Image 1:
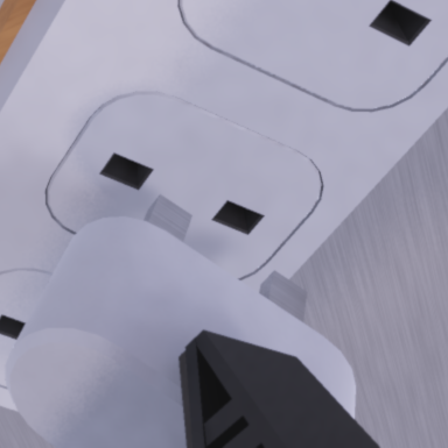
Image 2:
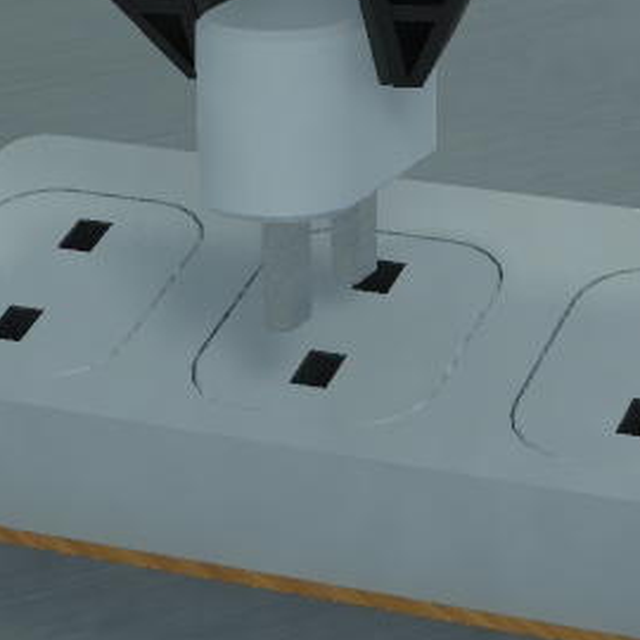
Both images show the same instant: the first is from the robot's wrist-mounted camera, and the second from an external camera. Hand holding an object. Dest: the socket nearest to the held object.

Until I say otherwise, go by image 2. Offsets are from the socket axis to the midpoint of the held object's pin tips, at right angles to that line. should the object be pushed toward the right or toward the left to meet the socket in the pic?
toward the right
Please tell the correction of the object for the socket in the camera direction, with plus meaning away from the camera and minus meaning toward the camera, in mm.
+6.9 mm
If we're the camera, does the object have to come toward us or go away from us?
away from us
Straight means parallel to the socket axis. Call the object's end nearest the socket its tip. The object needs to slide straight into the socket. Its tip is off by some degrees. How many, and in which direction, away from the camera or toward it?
16.7 degrees, toward the camera.
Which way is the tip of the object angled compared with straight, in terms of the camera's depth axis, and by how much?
Toward the camera, 16.7°
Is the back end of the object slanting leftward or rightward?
It slants rightward.
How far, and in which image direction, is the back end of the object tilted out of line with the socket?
6.7° to the right
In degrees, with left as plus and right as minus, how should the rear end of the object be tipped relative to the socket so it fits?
+6.7°
